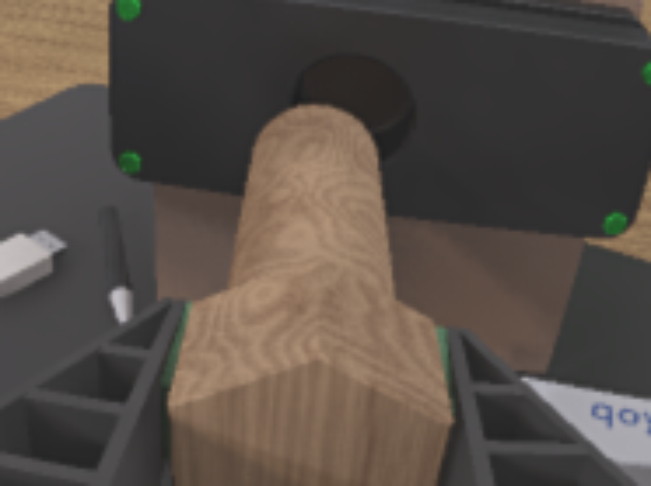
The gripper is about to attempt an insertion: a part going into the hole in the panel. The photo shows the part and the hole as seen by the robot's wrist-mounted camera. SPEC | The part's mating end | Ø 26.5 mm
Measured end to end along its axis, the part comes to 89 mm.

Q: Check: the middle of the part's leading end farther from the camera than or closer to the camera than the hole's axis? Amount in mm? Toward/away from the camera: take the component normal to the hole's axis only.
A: 5 mm farther

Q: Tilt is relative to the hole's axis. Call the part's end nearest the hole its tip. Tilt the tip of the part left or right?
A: Right

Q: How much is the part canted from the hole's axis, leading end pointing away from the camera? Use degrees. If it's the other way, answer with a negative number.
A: 4

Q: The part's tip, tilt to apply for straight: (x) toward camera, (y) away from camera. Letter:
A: x

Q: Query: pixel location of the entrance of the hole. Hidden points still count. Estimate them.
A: (350, 115)

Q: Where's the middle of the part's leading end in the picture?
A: (314, 163)

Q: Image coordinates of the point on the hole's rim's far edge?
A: (338, 168)

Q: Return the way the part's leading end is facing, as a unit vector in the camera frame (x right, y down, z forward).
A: [-0.03, -0.34, 0.94]

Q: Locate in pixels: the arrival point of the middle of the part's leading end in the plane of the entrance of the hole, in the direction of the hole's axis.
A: (324, 127)
